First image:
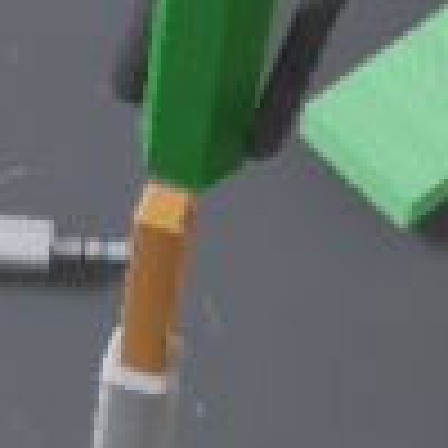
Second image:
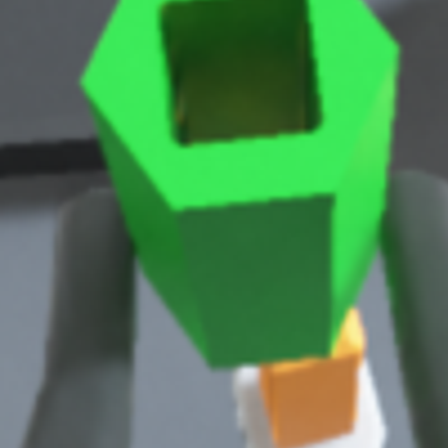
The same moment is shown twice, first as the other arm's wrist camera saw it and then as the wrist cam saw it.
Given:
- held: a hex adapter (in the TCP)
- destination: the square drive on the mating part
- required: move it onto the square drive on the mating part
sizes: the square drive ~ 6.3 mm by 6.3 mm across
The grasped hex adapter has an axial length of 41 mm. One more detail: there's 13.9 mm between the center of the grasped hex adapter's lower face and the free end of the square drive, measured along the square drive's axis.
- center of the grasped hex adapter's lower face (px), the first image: (192, 147)
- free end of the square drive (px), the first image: (166, 203)
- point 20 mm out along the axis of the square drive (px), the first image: (179, 106)
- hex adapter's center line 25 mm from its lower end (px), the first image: (212, 12)
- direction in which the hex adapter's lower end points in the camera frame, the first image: [-0.05, 0.49, 0.87]
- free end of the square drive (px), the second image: (304, 311)
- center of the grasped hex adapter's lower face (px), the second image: (260, 263)
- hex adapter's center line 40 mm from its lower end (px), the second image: (239, 70)
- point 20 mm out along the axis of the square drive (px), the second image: (301, 242)
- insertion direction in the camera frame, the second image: [0.09, 0.37, 0.93]
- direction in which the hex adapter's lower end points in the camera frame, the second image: [0.09, 0.37, 0.93]
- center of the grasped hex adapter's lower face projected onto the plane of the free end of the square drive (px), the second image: (265, 309)
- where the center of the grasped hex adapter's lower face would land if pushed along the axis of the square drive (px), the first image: (182, 213)

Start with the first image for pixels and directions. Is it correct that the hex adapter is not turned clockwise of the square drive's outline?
No

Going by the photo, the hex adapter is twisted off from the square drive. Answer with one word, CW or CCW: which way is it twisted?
CW

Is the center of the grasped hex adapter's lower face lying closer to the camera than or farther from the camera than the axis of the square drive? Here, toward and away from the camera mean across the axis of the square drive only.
closer

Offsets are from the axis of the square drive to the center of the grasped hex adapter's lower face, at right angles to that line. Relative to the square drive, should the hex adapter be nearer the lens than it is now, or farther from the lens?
Farther
